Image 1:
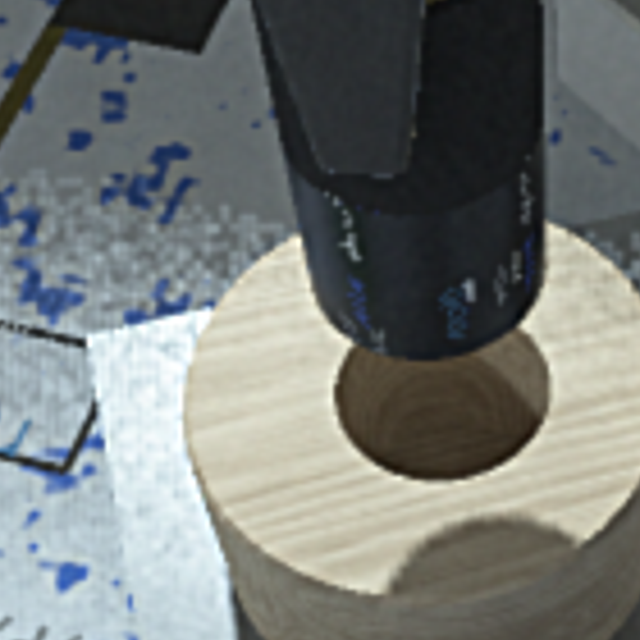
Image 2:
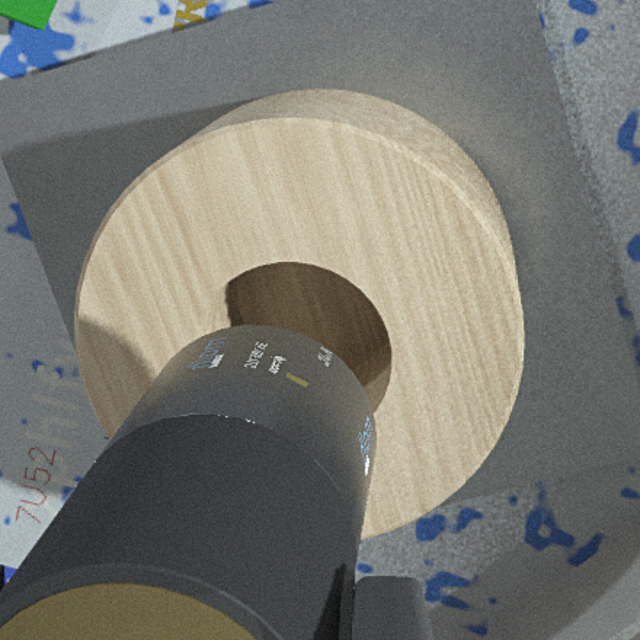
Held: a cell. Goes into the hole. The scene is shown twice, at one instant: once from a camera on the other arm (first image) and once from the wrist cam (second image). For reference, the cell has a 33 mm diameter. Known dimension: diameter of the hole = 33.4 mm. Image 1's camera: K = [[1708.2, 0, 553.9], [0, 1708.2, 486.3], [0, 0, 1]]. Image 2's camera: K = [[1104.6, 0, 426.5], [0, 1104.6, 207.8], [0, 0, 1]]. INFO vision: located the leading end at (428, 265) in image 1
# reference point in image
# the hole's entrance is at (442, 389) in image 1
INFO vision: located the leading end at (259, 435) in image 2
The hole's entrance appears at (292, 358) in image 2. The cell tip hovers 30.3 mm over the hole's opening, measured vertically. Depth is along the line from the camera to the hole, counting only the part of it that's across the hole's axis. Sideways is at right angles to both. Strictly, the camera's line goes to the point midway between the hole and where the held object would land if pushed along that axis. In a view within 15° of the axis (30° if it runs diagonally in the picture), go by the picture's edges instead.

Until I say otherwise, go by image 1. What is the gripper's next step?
It's lined up and straight, so slide it straight in.

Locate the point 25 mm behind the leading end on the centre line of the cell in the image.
(414, 140)

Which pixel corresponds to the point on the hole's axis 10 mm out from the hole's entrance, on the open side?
(438, 351)

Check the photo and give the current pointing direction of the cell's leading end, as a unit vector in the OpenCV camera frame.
[0.01, 0.52, 0.86]

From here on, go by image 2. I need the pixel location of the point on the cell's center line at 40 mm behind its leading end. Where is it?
(190, 598)

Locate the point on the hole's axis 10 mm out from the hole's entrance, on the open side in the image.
(282, 380)

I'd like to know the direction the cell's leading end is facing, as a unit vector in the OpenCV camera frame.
[0.03, -0.23, 0.97]

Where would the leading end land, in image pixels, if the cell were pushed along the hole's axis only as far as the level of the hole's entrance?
(292, 357)

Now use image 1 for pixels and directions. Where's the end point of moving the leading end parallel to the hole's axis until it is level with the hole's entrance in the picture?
(442, 388)
